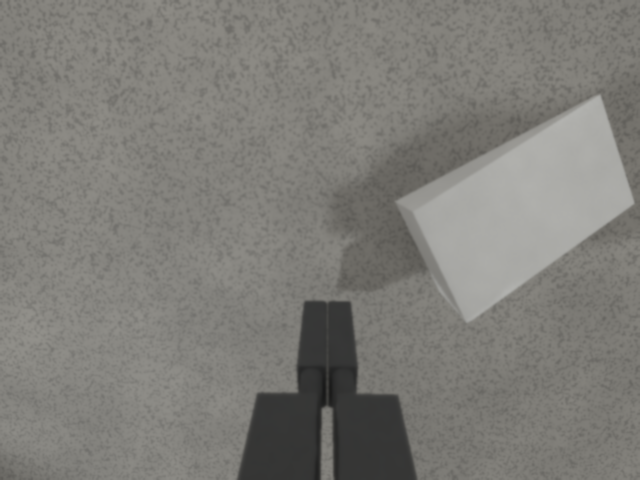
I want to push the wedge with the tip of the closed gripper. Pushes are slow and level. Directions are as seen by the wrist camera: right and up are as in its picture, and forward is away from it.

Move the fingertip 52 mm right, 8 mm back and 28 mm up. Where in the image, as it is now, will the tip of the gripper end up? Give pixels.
(455, 255)

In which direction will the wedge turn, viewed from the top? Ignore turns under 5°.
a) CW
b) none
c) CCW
b
